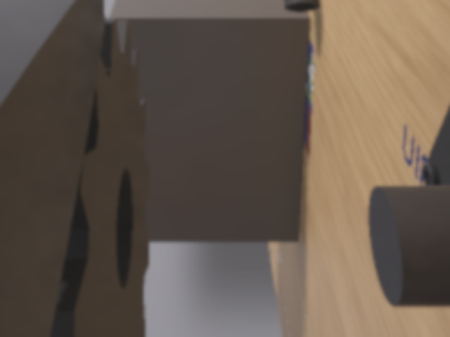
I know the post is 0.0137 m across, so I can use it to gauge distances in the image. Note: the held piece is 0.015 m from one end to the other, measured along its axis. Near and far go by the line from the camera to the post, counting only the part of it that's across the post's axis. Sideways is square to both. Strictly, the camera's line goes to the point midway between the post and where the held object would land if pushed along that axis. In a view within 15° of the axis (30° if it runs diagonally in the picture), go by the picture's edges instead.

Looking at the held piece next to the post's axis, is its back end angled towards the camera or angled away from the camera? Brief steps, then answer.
Leading end at (125, 225)
10 mm back along its center line: (52, 228)
If it were straight, that would be at (52, 225)
The difference has a component of 0.7 px away from the camera
At about 1.66 px/mm, that's 0.7 / 1.66 = 0.4 mm
Its back end leans asin(0.4 / 10) = 2° that way, so its leading end points towards the camera
=> Away
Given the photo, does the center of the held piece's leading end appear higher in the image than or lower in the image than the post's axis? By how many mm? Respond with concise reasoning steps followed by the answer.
Leading end at (125, 225), post at (383, 243)
Gap along the axis ≈ 34.7 mm
Pushed straight on, it lands at (378, 225)
Its miss has a component of 18.3 px up in the image
Scale that way ≈ 8.71 px/mm
Offset = 18.3 / 8.71 = 2.1 mm
=> 2.1 mm higher
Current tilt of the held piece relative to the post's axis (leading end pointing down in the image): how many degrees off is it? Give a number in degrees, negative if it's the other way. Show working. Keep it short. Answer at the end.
Leading end at (125, 225)
10 mm back along its center line: (52, 228)
If it were straight, that would be at (52, 225)
The difference has a component of 3.2 px down in the image
At about 8.51 px/mm, that's 3.2 / 8.51 = 0.4 mm
Its back end leans asin(0.4 / 10) = 2° that way, so its leading end points up in the image
=> -2
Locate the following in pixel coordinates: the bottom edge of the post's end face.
(392, 306)
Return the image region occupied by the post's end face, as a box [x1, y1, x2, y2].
[368, 186, 402, 306]
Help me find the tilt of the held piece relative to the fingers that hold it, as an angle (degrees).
90
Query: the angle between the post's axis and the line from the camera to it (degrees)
74
